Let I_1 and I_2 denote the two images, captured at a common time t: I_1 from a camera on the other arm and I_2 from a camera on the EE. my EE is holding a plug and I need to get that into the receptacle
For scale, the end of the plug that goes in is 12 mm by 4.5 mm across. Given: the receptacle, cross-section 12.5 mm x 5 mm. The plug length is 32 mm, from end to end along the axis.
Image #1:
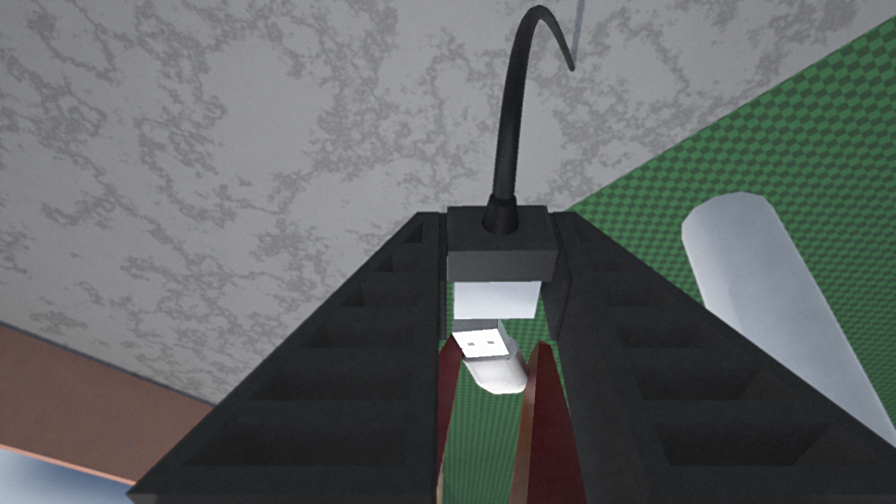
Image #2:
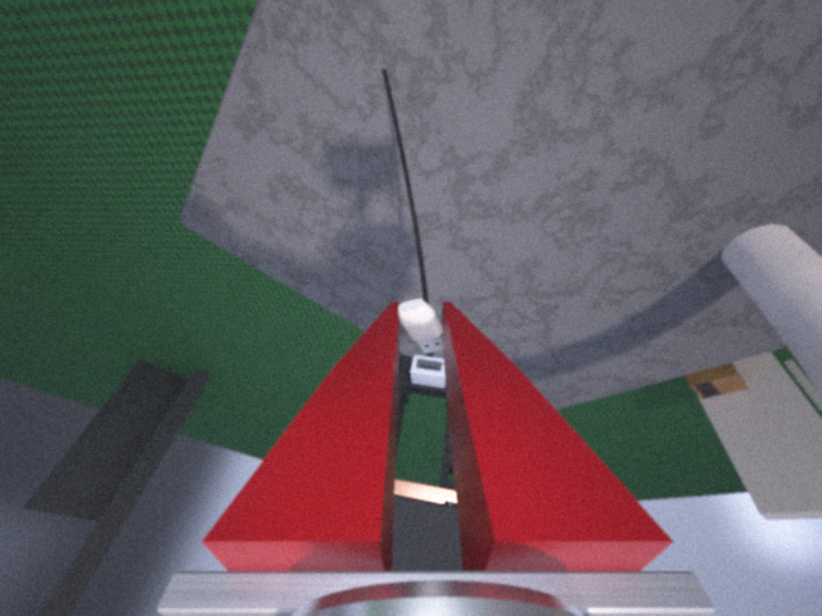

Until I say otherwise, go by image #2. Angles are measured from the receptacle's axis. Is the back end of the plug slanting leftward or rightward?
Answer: It slants leftward.
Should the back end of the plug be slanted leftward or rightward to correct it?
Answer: It should be slanted rightward.
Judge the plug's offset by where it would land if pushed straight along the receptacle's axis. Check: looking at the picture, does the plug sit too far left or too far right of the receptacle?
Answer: Too far right
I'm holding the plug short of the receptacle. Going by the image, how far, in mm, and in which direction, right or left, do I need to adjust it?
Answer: 3.8 mm, left
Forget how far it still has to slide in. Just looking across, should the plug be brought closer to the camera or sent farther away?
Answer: closer
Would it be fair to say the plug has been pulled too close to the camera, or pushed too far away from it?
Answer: pushed
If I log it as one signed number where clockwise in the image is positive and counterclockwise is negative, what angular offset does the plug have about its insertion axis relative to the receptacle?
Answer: -8°
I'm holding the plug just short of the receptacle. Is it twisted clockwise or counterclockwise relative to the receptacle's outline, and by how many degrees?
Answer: Counterclockwise, 8 degrees.
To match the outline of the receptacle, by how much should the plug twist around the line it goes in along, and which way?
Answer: Clockwise, 8°.
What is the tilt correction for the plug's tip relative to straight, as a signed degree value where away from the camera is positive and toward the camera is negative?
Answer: +4°
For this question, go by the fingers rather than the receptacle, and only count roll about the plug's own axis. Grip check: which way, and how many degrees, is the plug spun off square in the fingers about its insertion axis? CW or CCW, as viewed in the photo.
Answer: CW 4°
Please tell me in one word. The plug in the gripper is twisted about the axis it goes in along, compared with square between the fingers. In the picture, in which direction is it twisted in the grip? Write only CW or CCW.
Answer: CW
